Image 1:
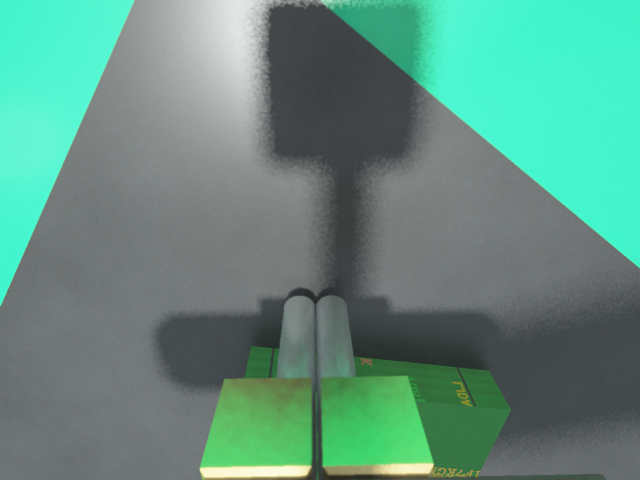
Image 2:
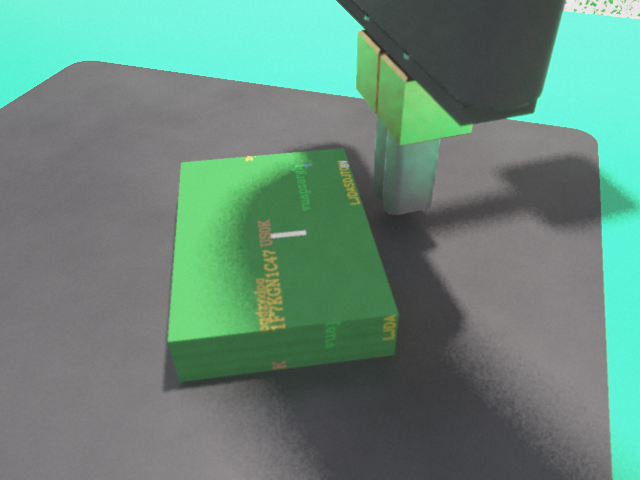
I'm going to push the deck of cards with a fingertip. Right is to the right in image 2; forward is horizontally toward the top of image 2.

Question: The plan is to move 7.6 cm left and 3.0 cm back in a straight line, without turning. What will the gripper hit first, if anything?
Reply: The deck of cards
